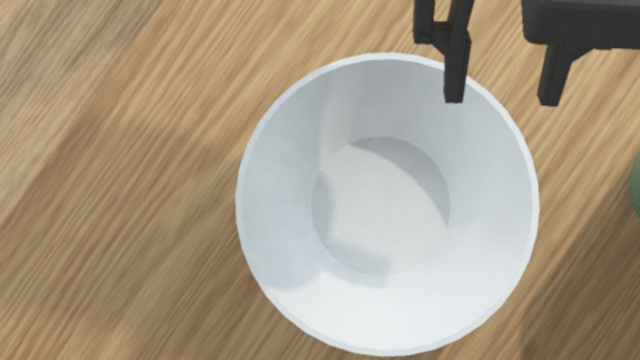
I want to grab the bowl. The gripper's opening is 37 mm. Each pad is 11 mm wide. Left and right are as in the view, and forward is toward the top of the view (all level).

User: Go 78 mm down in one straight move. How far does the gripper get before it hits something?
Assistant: About 58 mm
